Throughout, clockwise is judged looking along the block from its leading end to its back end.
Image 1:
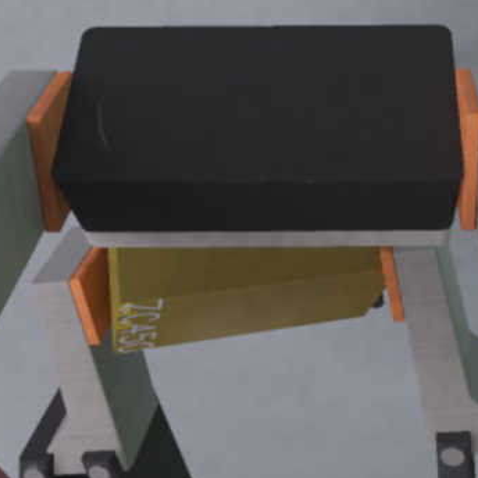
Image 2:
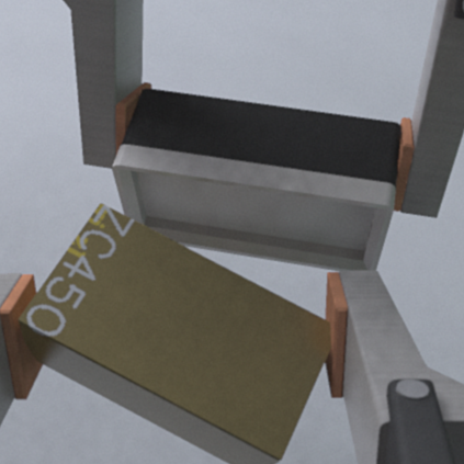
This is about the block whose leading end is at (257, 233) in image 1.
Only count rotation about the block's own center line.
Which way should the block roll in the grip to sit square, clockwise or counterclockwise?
clockwise
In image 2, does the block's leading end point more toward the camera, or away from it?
away
